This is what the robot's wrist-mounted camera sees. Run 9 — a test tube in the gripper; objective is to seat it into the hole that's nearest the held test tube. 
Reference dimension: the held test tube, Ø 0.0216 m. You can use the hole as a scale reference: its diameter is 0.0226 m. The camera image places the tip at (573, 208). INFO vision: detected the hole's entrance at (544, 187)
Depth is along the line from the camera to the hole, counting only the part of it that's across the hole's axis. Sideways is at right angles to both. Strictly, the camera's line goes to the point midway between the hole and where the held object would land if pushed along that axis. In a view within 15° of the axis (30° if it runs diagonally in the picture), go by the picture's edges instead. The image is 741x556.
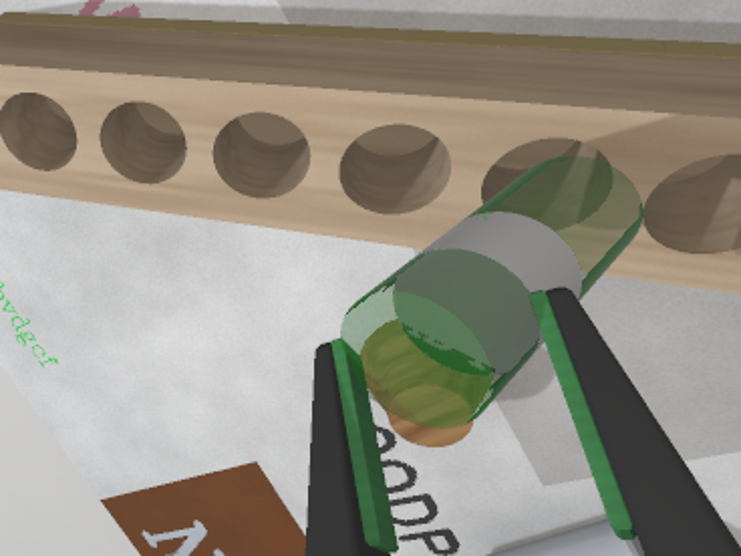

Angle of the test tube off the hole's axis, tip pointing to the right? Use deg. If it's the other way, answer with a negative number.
22
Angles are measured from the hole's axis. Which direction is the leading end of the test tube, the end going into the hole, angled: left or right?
right
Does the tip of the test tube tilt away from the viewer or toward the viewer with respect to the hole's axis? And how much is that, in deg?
Away, 19 deg
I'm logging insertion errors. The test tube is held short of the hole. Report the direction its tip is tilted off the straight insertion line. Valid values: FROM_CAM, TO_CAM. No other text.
FROM_CAM
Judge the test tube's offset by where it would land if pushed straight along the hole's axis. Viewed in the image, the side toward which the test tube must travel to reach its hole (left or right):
Left
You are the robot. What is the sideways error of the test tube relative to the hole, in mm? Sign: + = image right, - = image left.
+3.5 mm
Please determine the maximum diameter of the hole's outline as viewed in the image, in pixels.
133 px
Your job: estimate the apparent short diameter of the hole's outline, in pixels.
92 px
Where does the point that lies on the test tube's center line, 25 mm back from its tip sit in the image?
(520, 257)
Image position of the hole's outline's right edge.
(611, 169)
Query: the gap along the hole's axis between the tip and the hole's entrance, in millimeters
9.6 mm
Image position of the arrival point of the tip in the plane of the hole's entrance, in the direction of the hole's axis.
(564, 183)
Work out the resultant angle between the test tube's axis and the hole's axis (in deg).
29 deg
